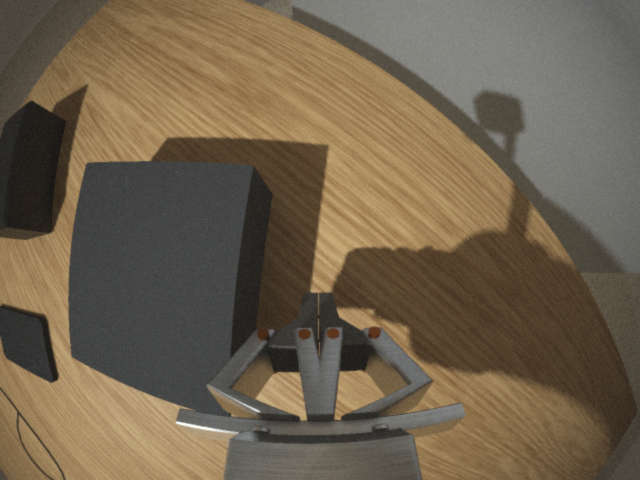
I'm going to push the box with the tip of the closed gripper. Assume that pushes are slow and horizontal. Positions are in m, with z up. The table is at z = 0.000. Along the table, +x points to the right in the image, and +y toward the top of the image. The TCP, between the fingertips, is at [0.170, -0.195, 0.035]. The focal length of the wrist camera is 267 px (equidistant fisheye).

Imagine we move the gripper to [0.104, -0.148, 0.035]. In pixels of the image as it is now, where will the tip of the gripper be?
[186, 206]

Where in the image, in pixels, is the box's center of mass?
[160, 278]

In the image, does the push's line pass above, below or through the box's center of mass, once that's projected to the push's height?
Above it

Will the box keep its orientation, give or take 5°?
No.

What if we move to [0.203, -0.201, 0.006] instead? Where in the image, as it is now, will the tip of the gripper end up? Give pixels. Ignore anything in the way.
[375, 306]
